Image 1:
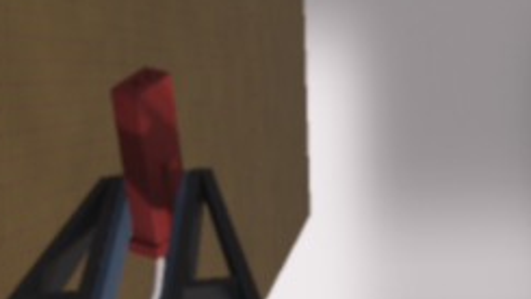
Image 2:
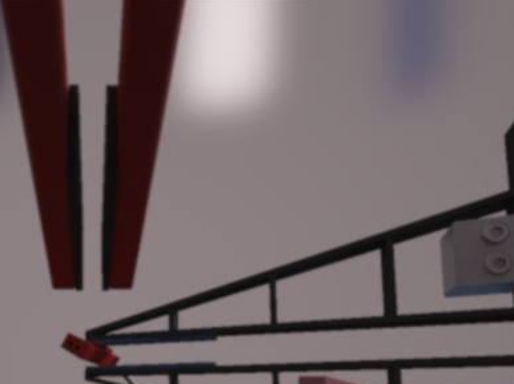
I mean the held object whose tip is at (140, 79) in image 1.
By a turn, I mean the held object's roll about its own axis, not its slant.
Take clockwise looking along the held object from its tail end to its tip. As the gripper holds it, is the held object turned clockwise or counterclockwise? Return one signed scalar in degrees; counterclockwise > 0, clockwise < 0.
32
